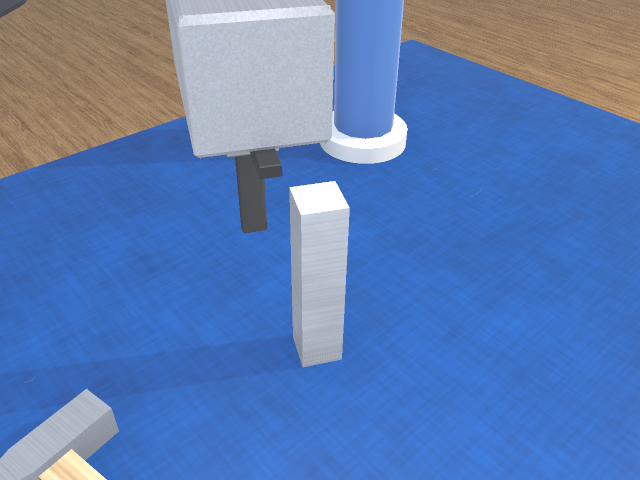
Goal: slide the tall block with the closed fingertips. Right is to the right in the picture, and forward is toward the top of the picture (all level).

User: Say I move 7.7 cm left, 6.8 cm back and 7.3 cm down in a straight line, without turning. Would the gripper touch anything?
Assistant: No.
